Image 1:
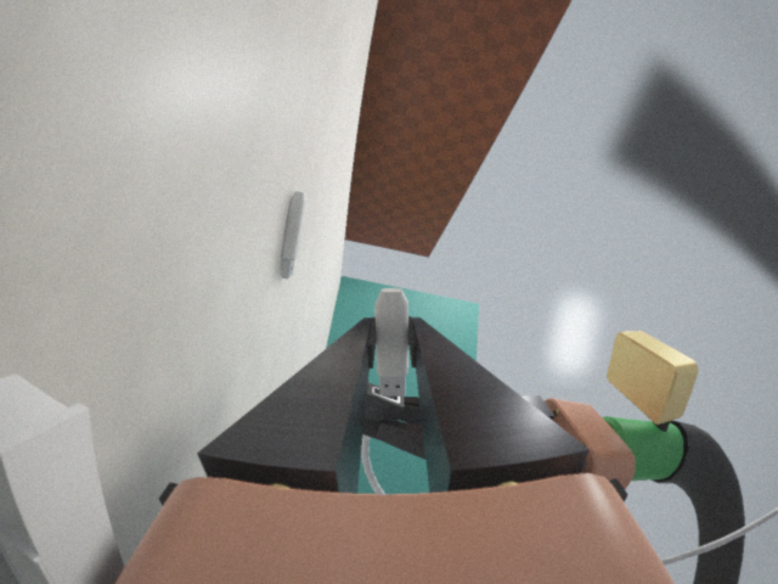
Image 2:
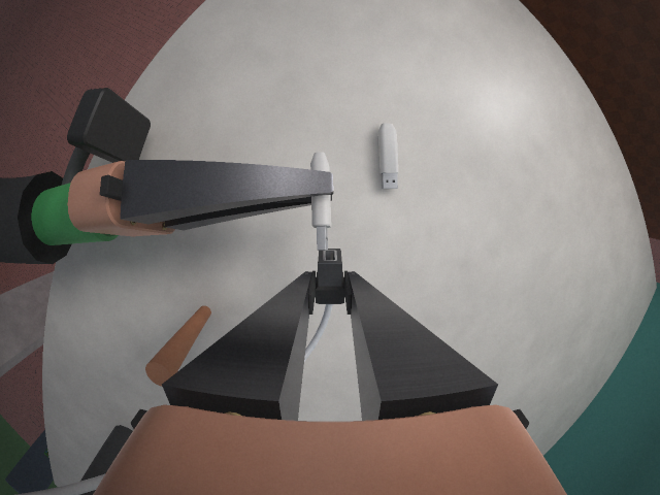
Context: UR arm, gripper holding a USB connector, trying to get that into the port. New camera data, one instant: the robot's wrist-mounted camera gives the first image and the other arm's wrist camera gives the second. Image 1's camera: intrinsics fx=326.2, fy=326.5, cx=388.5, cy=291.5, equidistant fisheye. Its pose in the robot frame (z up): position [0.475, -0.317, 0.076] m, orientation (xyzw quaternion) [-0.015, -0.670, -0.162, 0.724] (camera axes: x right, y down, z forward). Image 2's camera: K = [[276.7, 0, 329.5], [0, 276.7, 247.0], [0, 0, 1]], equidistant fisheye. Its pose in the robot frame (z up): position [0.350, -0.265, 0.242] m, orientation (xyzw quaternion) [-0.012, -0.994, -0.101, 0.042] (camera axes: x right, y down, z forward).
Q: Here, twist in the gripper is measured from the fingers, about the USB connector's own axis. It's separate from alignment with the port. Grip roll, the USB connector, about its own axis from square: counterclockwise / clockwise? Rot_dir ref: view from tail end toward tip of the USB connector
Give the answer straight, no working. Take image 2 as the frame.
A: clockwise
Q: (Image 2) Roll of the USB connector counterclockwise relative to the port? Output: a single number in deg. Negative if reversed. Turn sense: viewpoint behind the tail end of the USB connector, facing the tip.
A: -4
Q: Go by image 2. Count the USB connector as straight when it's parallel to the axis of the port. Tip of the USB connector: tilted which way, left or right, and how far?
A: 2° to the right
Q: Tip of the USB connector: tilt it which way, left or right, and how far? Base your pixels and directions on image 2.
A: 2° to the left
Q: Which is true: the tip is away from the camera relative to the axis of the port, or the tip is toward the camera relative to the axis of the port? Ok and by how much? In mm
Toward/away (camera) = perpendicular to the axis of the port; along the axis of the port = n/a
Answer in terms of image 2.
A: 2.0 mm toward
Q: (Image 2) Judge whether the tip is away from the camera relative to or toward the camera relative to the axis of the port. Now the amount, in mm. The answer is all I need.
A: 2.0 mm toward
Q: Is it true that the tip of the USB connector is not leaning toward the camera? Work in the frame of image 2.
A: No
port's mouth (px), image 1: [386, 394]
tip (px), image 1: [392, 393]
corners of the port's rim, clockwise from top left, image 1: [374, 387], [397, 396], [397, 401], [373, 392]
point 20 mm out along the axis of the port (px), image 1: [401, 361]
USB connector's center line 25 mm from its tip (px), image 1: [392, 346]
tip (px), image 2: [322, 250]
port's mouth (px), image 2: [329, 255]
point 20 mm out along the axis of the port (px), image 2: [329, 218]
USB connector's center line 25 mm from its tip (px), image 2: [321, 202]
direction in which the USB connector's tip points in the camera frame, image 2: [0.03, 1.00, -0.02]
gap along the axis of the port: 3.7 mm
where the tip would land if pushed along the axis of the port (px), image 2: [322, 256]
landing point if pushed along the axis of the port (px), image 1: [389, 399]
